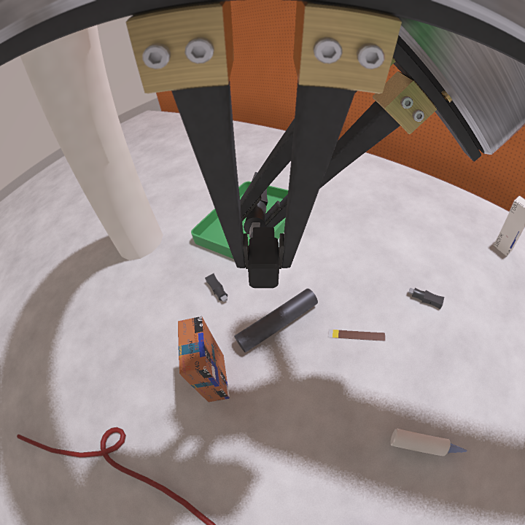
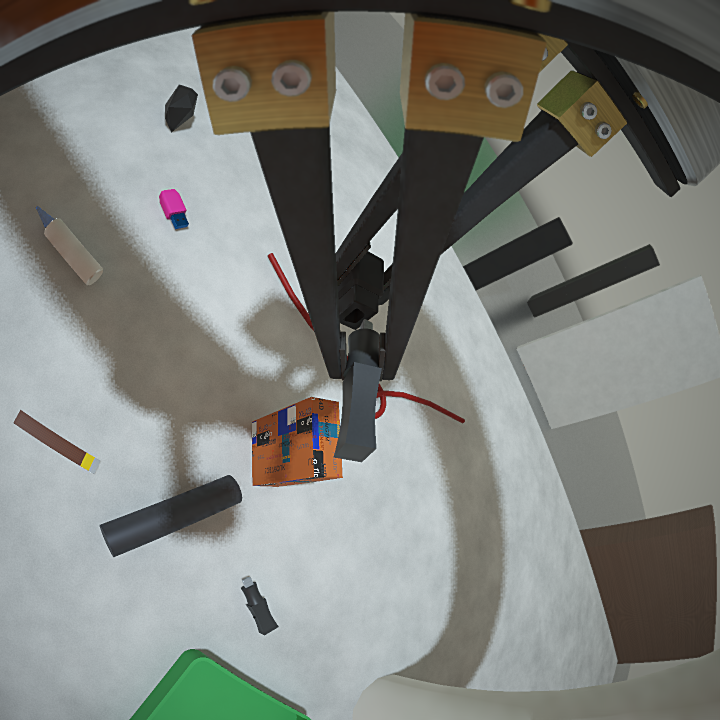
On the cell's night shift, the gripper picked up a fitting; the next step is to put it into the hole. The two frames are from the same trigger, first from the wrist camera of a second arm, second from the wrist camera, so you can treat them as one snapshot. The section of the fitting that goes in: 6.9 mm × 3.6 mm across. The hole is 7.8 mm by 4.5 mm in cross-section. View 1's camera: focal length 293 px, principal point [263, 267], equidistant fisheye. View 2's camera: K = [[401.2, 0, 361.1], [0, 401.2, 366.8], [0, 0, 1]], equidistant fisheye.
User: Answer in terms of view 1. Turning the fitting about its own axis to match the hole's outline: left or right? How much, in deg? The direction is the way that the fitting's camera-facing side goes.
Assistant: Left, 19 degrees
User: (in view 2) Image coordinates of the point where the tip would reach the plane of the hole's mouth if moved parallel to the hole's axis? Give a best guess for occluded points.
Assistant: [366, 322]
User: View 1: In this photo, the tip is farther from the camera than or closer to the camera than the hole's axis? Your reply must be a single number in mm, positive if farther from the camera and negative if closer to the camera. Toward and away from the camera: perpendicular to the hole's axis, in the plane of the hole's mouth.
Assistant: 0
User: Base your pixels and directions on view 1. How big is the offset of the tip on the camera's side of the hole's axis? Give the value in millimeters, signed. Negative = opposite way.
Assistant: 0
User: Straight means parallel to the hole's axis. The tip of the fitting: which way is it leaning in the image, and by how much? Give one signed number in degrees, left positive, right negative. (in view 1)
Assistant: 2°
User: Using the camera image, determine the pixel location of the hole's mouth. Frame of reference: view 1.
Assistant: [263, 236]
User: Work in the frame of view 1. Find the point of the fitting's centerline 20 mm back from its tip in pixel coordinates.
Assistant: [256, 207]
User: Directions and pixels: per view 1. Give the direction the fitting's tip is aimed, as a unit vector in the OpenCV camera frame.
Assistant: [-0.04, 0.78, -0.63]
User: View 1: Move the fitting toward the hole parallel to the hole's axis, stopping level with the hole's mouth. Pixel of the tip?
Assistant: [253, 237]
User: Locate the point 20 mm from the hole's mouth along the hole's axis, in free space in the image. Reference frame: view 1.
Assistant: [263, 209]
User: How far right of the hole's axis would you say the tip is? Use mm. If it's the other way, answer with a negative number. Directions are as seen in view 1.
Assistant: -5
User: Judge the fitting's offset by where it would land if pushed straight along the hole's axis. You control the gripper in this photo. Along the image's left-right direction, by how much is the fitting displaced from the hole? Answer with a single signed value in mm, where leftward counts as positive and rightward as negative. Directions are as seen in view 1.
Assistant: +5 mm
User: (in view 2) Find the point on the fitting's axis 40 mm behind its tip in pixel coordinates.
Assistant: [355, 443]
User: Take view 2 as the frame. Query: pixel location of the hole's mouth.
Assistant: [355, 316]
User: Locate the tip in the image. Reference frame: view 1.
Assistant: [253, 235]
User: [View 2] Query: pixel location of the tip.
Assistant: [365, 325]
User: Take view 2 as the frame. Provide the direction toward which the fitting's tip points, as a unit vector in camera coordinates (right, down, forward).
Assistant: [0.08, -0.85, 0.52]
